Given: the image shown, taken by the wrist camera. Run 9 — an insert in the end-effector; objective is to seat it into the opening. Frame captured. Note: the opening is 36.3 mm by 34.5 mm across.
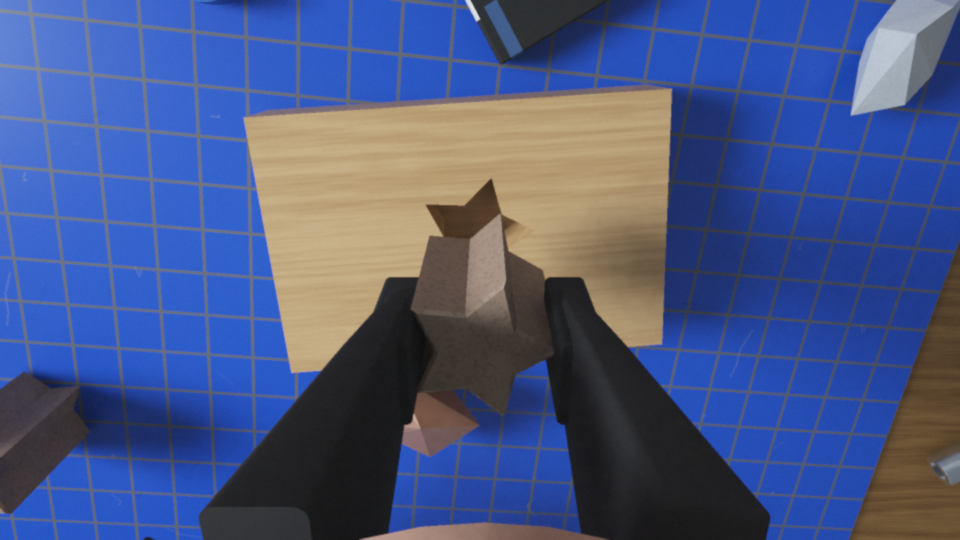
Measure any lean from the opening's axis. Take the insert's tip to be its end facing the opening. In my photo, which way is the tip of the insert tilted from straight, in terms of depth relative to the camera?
Toward the camera
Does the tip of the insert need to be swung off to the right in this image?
No.
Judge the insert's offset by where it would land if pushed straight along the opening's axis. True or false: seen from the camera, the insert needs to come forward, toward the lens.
True
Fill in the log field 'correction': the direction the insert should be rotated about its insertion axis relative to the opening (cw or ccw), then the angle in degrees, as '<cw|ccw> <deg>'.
ccw 3
